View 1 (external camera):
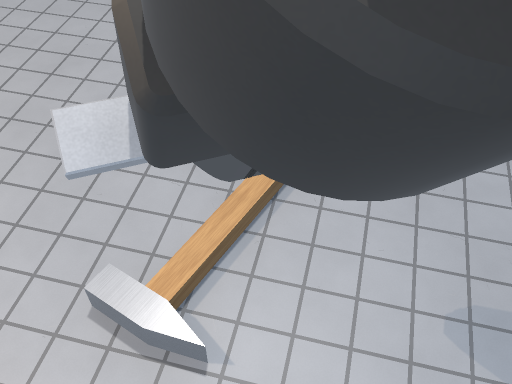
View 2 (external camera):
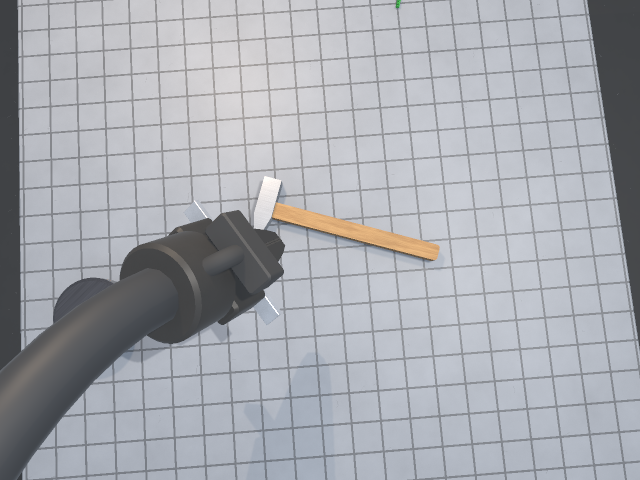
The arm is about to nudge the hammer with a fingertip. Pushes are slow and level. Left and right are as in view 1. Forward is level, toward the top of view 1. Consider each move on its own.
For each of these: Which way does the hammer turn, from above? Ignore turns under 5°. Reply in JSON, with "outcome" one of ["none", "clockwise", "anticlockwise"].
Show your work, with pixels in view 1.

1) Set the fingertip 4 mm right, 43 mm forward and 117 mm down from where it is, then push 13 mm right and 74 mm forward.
Center of mass: [158, 292]
Path: [252, 248] to [270, 167]
Looking along the push, its line passes 50 mm right of the center of mass.
Pushing on the right turns it counterclockwise.
Answer: {"outcome": "anticlockwise"}

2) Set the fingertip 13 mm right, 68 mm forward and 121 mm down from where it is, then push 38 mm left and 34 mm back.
Center of mass: [158, 292]
Path: [267, 221] to [207, 262]
The line of the push goes through the center of mass.
The fingertip meets that side 75° from head-on, so it slides along it, and the force ends up right of the center of mass.
That turns it counterclockwise.
Answer: {"outcome": "anticlockwise"}
